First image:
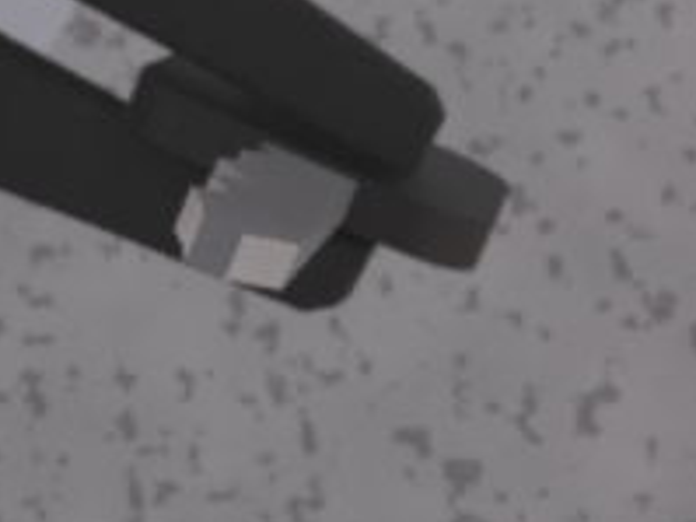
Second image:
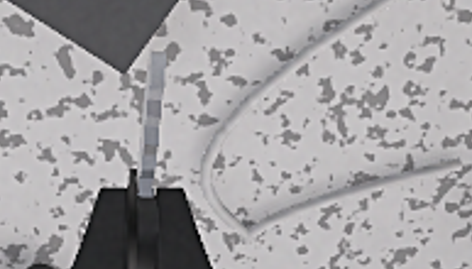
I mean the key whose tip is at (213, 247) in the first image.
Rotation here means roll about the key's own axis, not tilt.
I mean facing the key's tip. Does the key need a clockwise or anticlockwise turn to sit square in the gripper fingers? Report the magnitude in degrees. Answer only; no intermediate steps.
Clockwise, 5 deg
